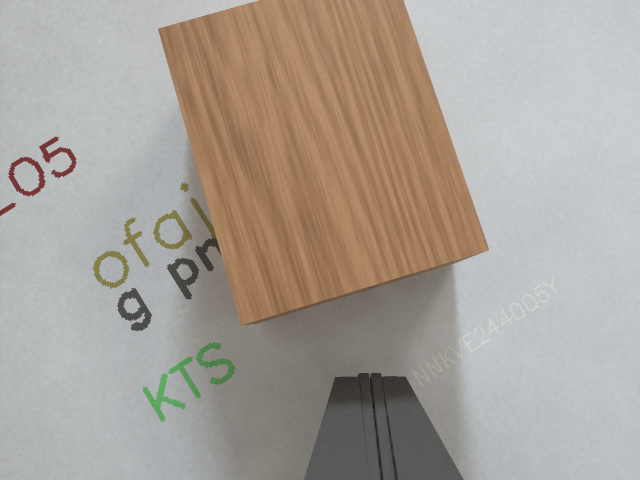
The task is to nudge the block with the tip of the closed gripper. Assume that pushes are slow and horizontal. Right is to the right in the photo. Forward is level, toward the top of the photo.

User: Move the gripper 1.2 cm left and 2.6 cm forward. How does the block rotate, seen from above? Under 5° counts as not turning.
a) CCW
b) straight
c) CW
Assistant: c
